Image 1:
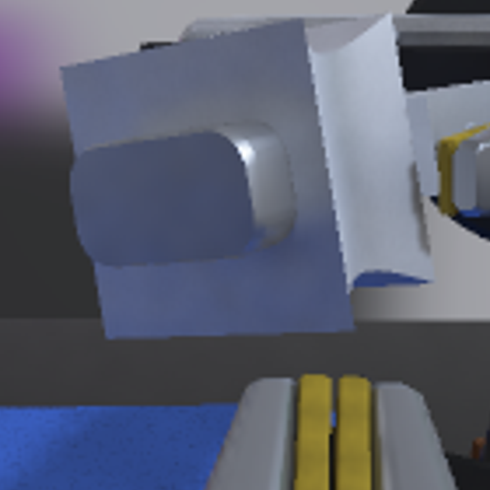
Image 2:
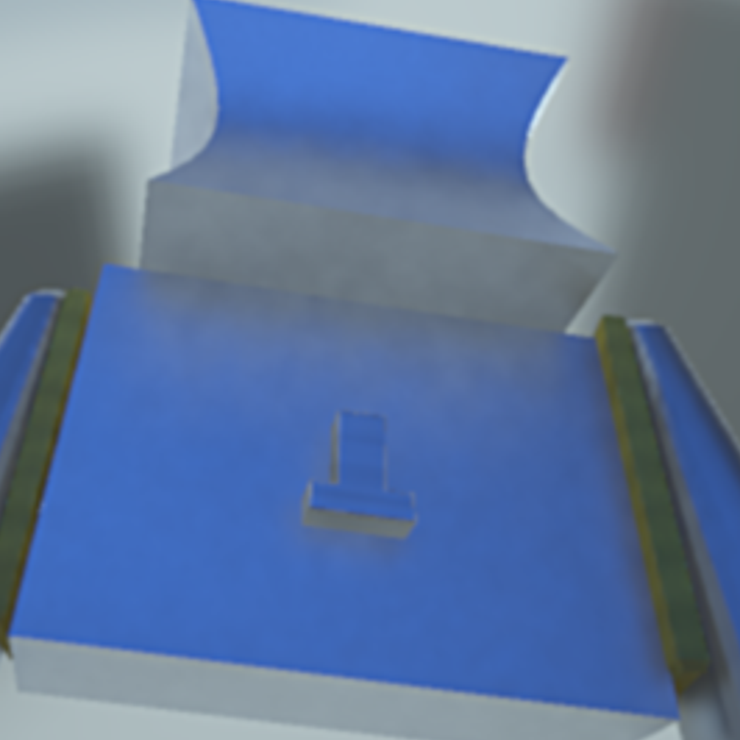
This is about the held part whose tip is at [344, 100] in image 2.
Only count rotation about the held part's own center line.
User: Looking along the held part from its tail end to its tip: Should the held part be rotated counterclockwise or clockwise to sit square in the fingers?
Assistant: Counterclockwise

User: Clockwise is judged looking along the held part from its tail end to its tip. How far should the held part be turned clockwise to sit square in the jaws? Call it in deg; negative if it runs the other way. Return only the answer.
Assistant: -10

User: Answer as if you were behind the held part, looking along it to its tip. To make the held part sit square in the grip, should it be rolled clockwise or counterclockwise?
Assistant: Counterclockwise
